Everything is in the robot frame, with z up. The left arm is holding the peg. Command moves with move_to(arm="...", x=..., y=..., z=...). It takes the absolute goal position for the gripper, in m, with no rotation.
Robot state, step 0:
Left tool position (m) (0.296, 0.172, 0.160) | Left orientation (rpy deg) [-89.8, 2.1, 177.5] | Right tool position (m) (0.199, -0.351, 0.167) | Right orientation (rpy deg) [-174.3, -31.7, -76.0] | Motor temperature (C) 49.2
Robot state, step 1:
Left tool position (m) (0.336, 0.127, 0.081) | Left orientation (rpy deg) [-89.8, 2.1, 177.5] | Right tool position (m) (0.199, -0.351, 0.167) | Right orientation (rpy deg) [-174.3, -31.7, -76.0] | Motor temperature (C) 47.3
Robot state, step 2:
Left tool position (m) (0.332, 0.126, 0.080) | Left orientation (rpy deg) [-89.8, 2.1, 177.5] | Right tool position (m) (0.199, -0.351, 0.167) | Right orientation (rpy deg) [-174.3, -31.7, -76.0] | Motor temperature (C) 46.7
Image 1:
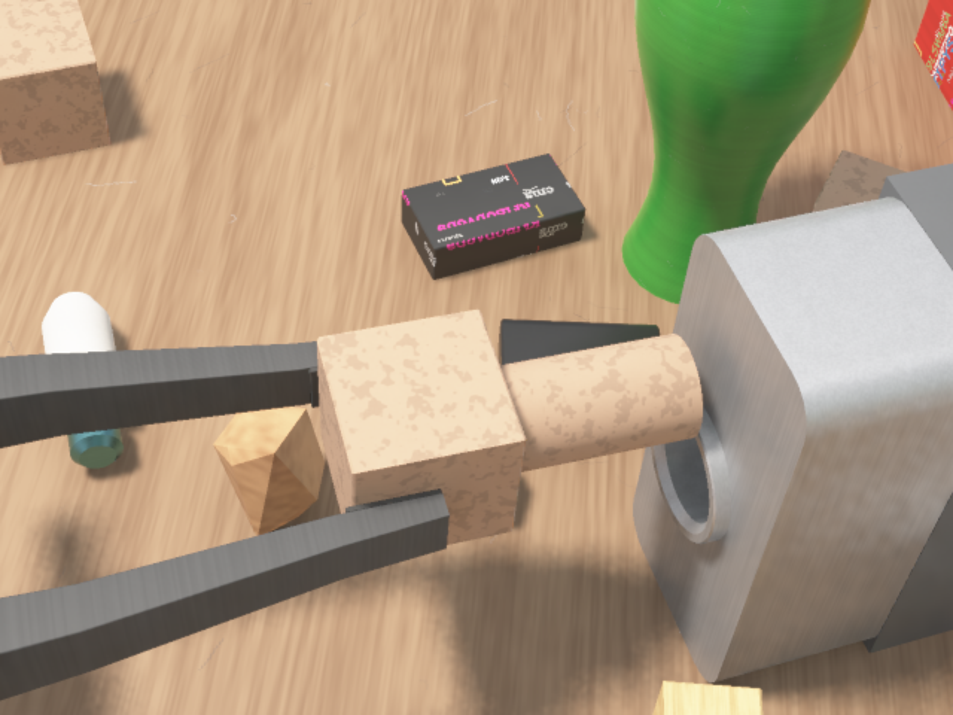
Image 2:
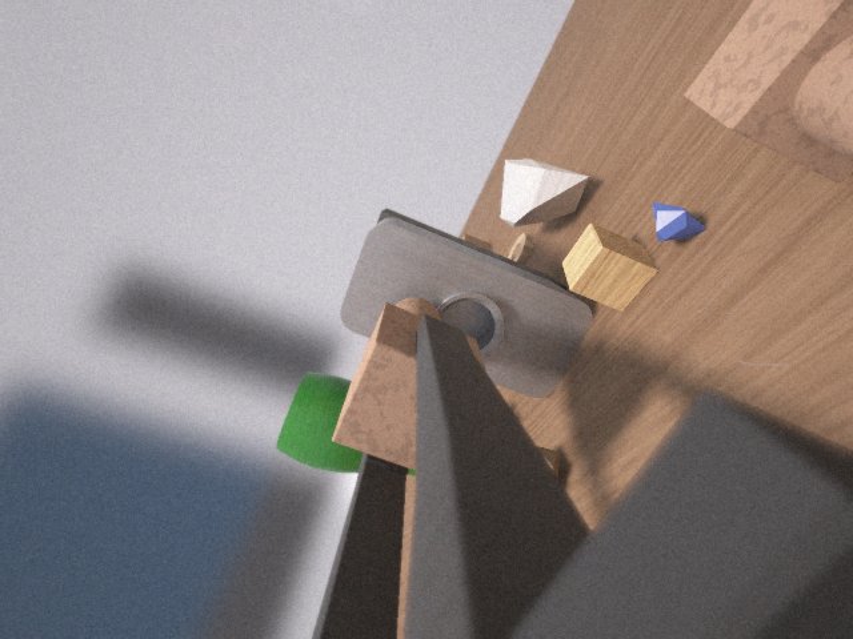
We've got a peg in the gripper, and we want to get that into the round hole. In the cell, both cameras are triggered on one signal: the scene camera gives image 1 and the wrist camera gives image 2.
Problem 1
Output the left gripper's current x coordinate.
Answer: 0.332
